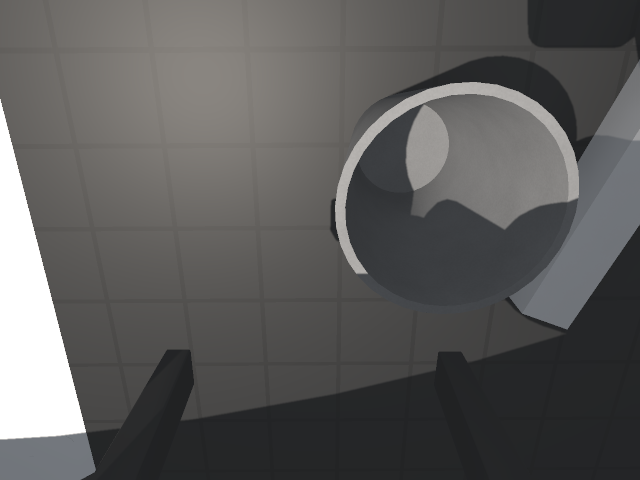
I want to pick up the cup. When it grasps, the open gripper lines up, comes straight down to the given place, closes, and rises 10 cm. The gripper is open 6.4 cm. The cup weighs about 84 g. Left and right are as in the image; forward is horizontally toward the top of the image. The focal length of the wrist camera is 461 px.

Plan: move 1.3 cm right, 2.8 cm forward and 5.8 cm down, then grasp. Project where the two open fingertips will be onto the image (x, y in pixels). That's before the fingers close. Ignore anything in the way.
[262, 199] and [441, 201]

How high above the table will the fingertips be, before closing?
10.3 cm

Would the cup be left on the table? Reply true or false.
false

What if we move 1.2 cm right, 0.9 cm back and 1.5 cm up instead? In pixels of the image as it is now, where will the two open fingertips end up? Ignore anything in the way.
[232, 439] and [499, 441]

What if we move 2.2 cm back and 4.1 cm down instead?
[227, 345] and [403, 346]

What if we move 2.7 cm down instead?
[213, 312] and [416, 314]

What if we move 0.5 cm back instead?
[194, 383] and [434, 385]

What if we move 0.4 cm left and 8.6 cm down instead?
[233, 241] and [380, 242]

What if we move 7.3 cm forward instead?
[154, 70] and [470, 74]
